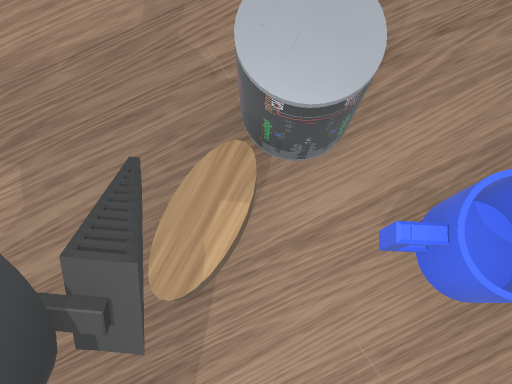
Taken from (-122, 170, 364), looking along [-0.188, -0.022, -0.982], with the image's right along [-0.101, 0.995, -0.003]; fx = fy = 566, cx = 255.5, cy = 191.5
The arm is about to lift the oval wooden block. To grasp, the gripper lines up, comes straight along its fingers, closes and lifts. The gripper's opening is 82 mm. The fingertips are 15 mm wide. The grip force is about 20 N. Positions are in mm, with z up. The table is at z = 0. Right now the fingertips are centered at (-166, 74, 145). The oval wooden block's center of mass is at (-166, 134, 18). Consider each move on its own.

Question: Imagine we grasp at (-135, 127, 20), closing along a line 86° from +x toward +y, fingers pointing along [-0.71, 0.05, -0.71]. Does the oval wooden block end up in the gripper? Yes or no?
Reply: Yes

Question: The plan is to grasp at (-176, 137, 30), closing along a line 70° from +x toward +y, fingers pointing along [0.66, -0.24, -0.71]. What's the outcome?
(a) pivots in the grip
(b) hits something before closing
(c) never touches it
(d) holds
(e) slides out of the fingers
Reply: b
